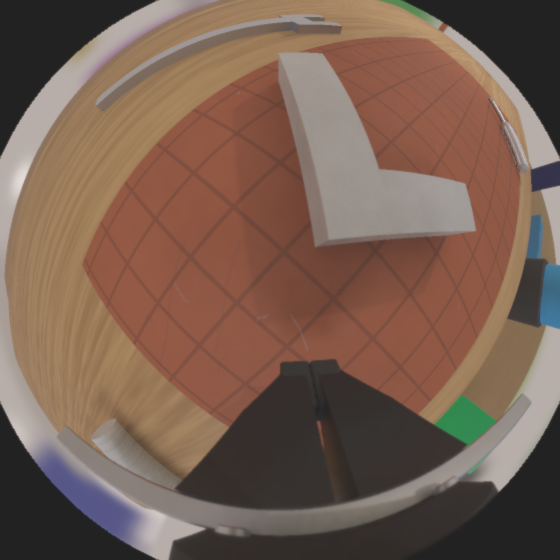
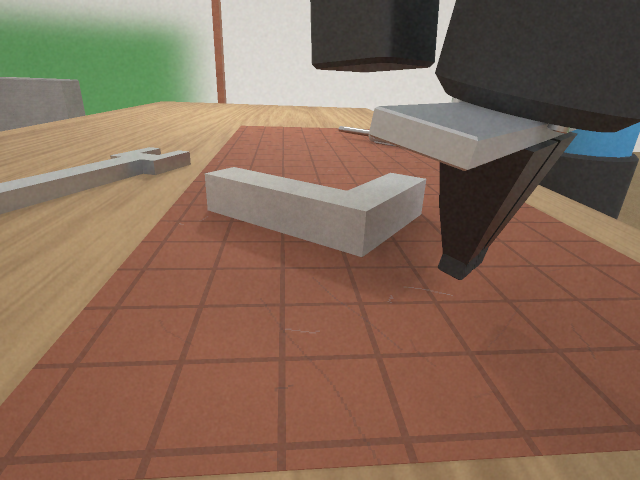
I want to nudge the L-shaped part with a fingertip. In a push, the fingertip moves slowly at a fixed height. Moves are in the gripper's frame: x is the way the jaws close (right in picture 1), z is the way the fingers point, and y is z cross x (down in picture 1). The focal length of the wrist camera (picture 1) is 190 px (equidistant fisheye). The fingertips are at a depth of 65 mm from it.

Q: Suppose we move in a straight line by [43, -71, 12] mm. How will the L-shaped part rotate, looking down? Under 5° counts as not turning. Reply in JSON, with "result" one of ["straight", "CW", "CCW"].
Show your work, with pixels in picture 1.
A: The push goes from [308, 369] to [407, 186].
In picture 1, it goes mostly up.
The center of mass is at [360, 150]. Projected to the push's height, it's at [362, 146].
The push's line passes right of the center of mass.
Pushing up, right of the center of mass, turns it counterclockwise.
Answer: {"result": "CCW"}

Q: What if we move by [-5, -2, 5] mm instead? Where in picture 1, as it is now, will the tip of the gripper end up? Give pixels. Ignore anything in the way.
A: [295, 356]

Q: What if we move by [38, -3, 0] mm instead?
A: [396, 352]

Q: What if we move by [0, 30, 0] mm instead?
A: [303, 413]
